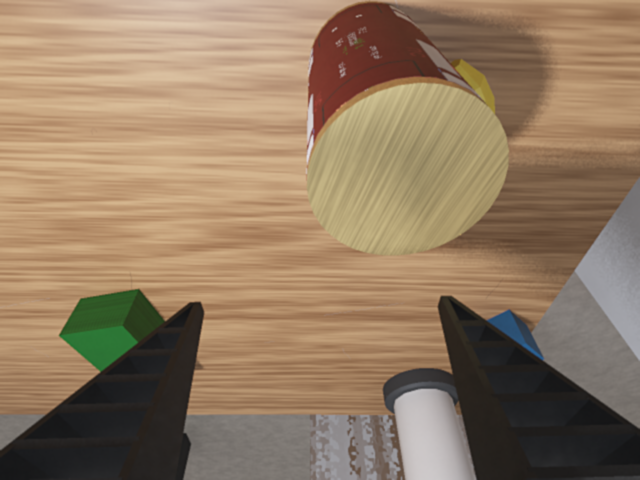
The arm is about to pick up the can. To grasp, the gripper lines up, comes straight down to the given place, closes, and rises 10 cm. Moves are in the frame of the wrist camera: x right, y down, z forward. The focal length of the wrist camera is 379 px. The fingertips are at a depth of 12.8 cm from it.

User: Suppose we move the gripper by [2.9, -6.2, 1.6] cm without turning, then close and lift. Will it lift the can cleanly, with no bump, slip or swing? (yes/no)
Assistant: yes

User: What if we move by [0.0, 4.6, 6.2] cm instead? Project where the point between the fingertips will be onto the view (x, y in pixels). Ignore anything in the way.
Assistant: [320, 373]

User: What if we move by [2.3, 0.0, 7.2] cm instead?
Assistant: [363, 281]

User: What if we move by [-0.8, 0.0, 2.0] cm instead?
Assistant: [300, 295]

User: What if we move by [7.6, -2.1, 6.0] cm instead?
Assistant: [474, 240]
